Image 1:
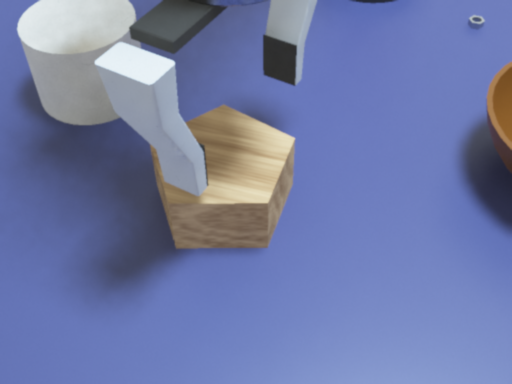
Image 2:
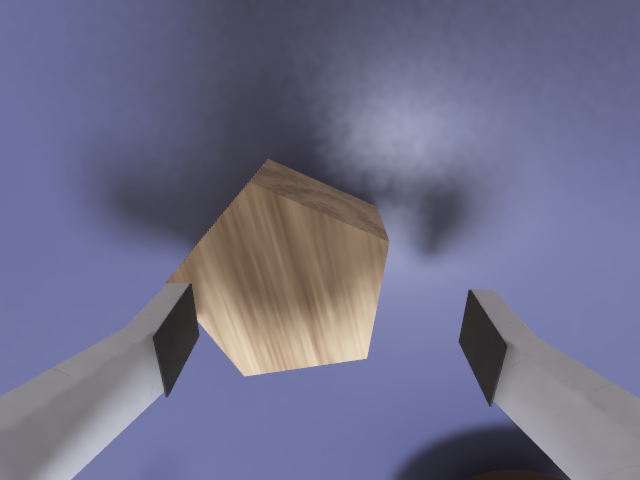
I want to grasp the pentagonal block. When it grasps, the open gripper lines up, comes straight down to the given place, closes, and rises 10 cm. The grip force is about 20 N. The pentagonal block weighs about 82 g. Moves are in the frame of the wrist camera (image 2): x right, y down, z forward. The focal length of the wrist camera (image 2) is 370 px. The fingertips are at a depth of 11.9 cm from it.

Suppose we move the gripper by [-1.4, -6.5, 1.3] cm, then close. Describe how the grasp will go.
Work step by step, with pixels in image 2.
Open fingertips: [169, 121] and [410, 123]
Their height above the table: 0.7 cm
Way in: clear.
Between the pads: nothing. They close 0.4 cm to the side of it.
Answer: The fingers miss it, and close on air.

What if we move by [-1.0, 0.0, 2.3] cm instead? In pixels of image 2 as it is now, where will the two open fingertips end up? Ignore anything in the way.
[189, 299] and [413, 304]
